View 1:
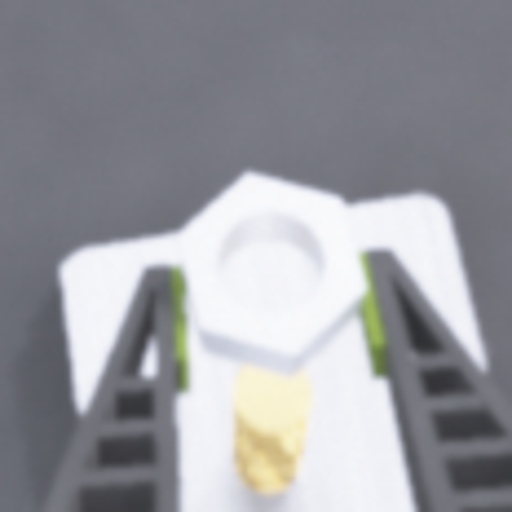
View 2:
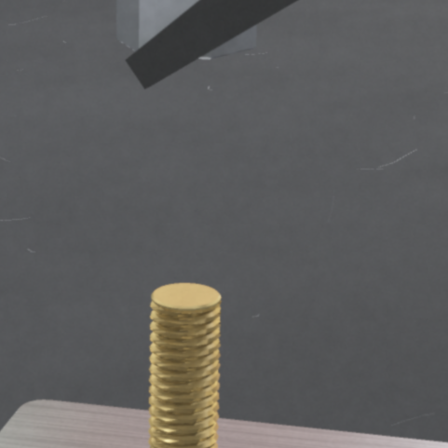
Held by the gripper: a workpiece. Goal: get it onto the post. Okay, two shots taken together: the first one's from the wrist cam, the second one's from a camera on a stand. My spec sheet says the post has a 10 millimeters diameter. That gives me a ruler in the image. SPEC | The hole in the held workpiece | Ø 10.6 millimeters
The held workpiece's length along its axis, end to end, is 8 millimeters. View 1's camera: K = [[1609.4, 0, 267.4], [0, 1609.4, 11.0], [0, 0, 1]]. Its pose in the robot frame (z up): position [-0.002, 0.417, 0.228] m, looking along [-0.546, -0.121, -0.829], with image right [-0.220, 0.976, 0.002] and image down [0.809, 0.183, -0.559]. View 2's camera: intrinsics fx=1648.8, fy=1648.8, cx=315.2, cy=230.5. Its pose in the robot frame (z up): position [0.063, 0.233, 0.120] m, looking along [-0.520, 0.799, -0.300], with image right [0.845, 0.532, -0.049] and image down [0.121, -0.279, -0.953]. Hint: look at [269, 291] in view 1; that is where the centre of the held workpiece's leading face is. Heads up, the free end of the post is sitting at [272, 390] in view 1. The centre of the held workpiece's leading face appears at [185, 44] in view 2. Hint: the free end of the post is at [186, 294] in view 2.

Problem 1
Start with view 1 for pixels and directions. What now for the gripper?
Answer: Shift the workpiece 1.0 mm right. Then guide it straight on.
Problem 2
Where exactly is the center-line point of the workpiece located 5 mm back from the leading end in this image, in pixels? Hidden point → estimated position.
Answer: [270, 274]
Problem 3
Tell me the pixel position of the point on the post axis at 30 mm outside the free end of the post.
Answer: [278, 310]
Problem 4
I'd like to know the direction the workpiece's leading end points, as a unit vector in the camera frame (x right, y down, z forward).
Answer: [-0.02, 0.48, 0.88]
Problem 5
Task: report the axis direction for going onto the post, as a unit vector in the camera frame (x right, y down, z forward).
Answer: [-0.02, 0.48, 0.88]
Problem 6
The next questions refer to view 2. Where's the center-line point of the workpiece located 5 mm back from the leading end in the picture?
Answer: [186, 7]
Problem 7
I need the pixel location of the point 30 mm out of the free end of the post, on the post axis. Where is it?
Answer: [189, 82]
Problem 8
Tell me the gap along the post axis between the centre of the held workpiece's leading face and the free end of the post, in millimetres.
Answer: 35.2 mm
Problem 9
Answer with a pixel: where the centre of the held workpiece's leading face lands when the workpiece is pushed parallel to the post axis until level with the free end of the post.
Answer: [181, 296]
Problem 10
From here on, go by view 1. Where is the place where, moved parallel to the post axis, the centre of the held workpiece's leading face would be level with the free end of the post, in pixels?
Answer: [264, 388]
